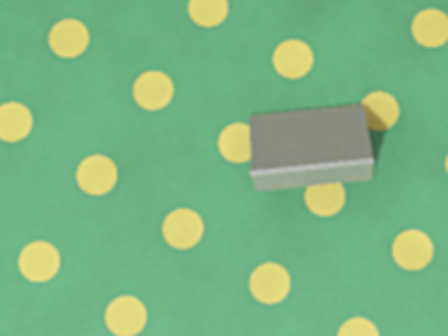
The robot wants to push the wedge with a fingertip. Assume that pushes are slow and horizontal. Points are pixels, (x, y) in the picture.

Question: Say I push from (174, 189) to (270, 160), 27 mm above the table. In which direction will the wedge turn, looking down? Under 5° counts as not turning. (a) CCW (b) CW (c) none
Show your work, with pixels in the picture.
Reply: In the picture, it goes mostly right.
The center of mass is at (310, 153). Projected to the push's height, it's at (310, 148).
The push's line passes through the center of mass.
Pushing right, through the center of mass, slides it with almost no turn.
Answer: c
